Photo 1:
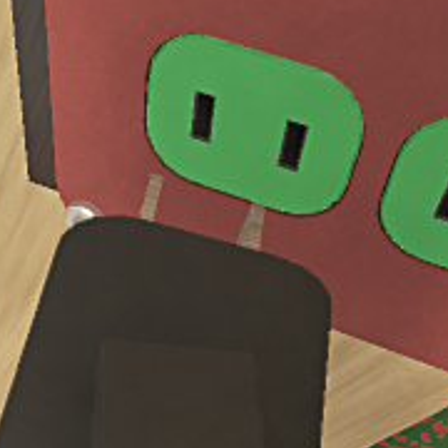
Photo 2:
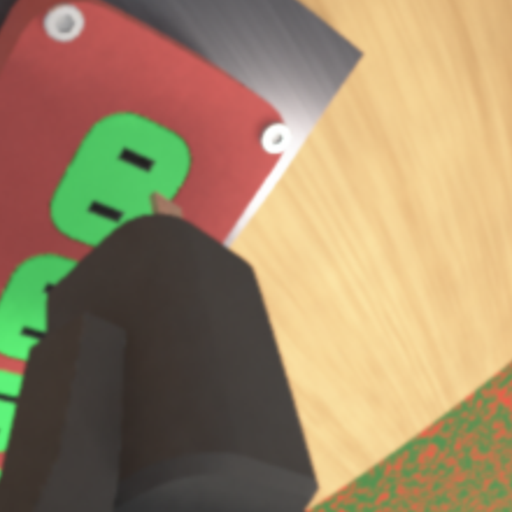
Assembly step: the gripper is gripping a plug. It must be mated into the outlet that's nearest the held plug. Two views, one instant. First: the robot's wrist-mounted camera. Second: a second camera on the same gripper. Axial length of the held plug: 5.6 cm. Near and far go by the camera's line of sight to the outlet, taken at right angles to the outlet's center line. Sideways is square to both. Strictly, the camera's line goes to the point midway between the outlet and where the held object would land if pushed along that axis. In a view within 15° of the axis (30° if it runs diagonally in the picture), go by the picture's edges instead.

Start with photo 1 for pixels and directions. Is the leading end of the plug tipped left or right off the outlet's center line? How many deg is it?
14 degrees left

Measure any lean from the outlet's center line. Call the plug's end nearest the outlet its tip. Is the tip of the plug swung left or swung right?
It's swung left.

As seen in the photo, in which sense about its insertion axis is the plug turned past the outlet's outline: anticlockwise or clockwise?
clockwise

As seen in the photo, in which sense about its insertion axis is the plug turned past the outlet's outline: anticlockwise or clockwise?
clockwise

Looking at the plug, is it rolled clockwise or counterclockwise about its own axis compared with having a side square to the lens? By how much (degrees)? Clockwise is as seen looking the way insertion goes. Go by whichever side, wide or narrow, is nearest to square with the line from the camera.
6 degrees clockwise

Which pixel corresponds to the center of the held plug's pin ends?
[202, 204]

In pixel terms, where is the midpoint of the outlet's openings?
[247, 132]

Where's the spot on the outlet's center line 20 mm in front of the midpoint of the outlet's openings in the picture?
[188, 229]

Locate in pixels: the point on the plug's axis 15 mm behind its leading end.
[183, 299]

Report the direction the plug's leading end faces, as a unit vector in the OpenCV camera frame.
[0.19, -0.82, 0.53]

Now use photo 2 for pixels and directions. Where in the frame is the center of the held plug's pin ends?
[140, 222]

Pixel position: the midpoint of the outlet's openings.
[121, 186]

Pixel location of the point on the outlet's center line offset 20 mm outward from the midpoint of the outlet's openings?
[146, 235]

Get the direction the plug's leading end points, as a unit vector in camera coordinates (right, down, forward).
[-0.14, -0.77, 0.62]

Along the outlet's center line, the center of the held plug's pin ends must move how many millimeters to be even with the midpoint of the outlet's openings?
15 mm

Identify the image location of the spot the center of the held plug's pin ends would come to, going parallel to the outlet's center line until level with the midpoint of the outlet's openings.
[121, 186]

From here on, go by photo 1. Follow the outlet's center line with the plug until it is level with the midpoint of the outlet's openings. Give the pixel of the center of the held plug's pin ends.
[246, 131]
